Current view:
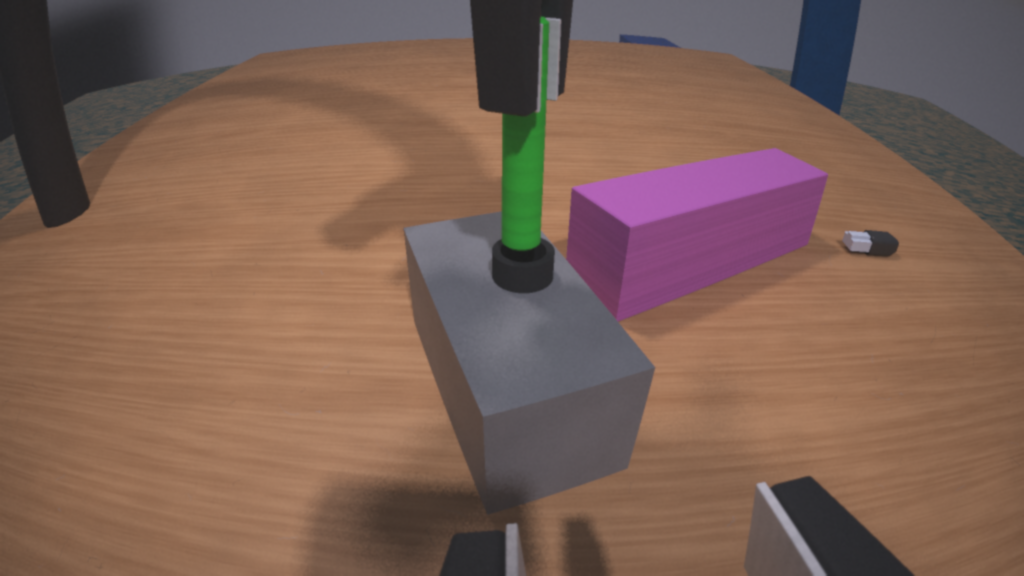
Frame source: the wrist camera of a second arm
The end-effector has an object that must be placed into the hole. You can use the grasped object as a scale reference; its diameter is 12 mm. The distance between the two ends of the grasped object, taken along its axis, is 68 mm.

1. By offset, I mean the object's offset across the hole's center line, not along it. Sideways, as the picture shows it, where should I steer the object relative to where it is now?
Further right
